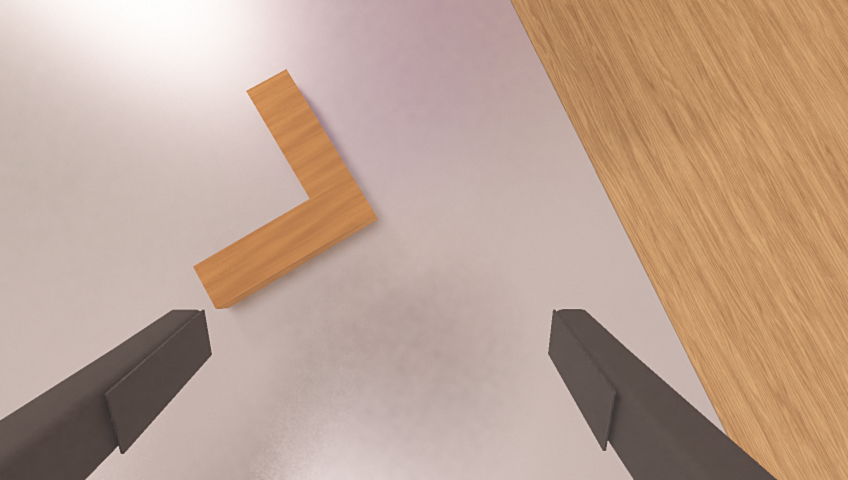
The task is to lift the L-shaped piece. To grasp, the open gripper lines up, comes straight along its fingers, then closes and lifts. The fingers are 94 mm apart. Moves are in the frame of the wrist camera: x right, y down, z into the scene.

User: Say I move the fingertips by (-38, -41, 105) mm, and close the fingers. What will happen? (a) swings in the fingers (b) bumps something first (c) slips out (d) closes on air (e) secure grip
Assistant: e

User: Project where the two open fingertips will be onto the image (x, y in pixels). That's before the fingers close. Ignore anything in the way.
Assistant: (245, 211) and (418, 211)

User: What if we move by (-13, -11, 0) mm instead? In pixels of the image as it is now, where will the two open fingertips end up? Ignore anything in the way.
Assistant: (162, 293) and (504, 293)

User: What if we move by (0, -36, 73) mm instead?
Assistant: (295, 216) and (499, 217)

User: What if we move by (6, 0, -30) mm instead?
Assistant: (153, 368) and (627, 367)

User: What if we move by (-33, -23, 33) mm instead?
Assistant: (167, 245) and (430, 245)
